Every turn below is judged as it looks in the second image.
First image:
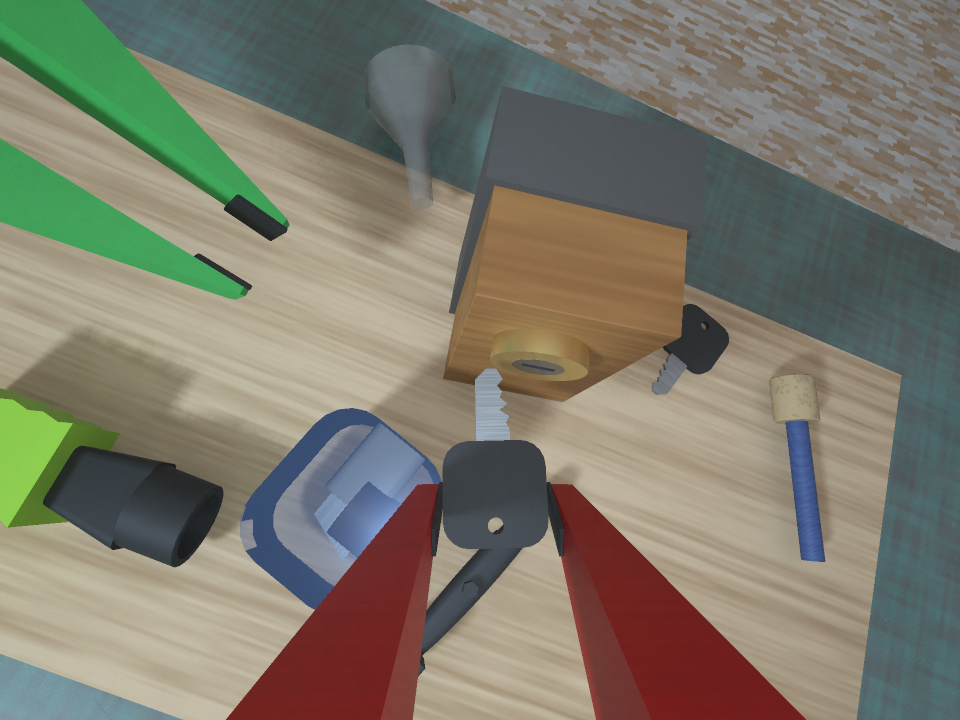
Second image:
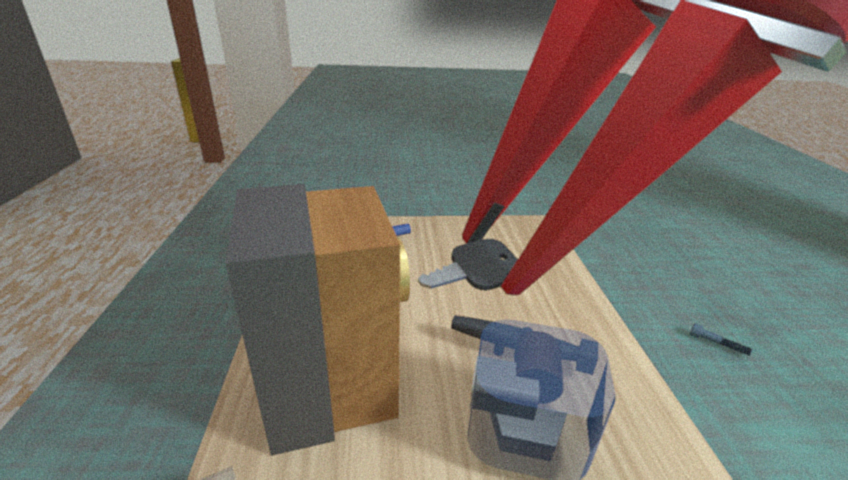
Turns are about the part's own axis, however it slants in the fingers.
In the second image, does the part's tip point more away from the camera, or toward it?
toward
